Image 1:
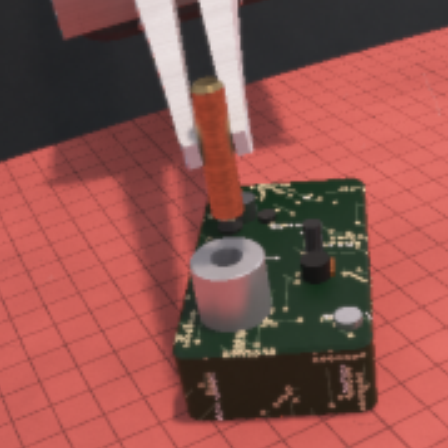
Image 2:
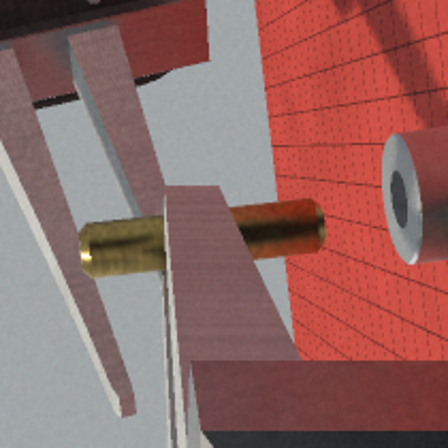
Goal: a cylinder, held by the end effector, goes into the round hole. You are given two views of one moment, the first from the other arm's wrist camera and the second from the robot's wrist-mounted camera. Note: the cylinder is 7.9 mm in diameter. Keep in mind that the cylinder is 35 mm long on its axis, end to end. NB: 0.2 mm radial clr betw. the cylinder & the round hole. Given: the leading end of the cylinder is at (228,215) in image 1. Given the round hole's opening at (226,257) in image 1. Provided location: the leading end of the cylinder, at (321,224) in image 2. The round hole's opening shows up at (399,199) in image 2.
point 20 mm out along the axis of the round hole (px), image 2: (259,217)
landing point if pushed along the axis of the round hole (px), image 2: (399,214)
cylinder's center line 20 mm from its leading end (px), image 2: (182,240)
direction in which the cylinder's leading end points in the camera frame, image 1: [0.04, 0.86, 0.50]
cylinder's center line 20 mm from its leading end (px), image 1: (215,140)
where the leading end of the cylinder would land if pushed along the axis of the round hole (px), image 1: (235,255)
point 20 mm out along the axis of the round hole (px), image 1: (214,185)
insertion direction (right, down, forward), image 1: [0.03, 0.86, 0.50]

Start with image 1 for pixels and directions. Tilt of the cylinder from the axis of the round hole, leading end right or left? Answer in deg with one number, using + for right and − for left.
1.1
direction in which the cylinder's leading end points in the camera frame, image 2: [0.99, -0.11, 0.02]
